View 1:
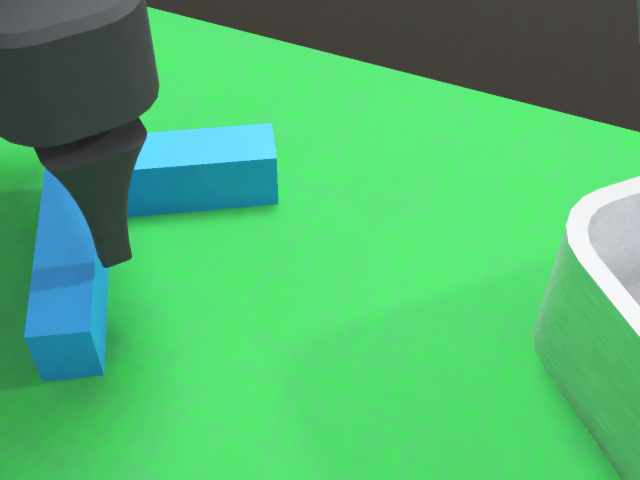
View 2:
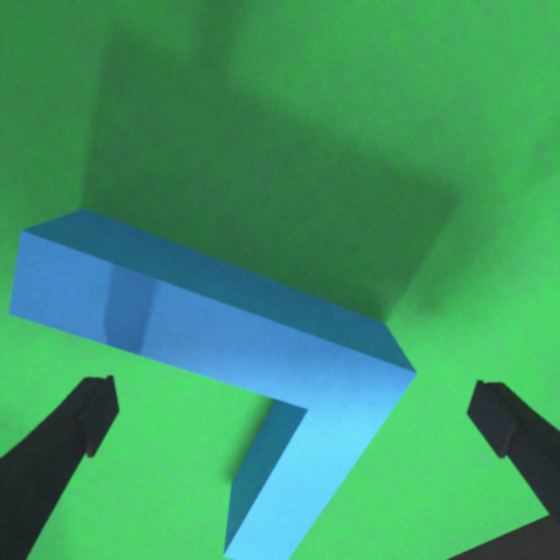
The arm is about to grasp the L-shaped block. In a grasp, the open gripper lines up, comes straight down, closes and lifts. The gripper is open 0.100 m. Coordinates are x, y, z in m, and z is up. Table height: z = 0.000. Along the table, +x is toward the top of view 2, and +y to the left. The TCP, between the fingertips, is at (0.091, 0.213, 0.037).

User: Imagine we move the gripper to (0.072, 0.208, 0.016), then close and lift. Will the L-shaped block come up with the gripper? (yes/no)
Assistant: yes
